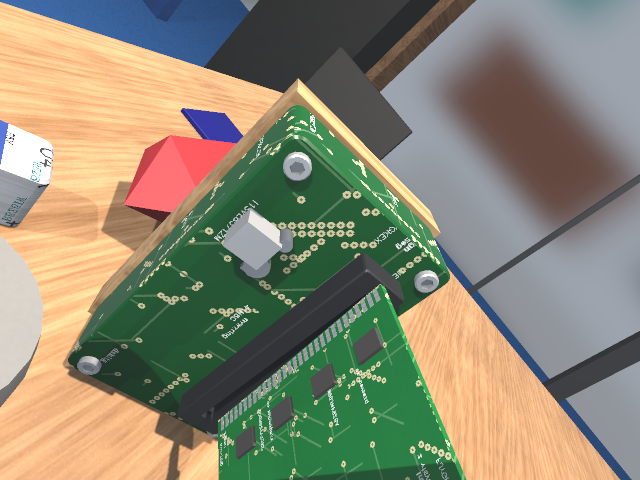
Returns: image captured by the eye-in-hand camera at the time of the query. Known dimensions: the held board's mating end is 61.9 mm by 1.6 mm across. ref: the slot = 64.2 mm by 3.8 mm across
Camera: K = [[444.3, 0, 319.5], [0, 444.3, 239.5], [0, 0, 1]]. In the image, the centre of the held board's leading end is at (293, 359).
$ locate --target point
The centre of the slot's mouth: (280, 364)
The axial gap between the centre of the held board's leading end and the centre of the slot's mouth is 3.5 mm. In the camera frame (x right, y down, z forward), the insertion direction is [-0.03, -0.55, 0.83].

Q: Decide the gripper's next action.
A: Tilt the held board's back end 9° left and 4° to the near side, pivoting on its leading end. Roll it 2° clockwise, as seen from its back end. Shift the held board 3 mm left and 6 mm to the far side. Then push it straight in.
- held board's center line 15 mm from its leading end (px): (302, 412)
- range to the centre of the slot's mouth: 12.4 cm
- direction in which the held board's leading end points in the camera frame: [-0.18, -0.61, 0.77]
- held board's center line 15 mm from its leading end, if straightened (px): (292, 410)
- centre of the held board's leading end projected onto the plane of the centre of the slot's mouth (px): (293, 348)
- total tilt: 10°
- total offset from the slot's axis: 7 mm
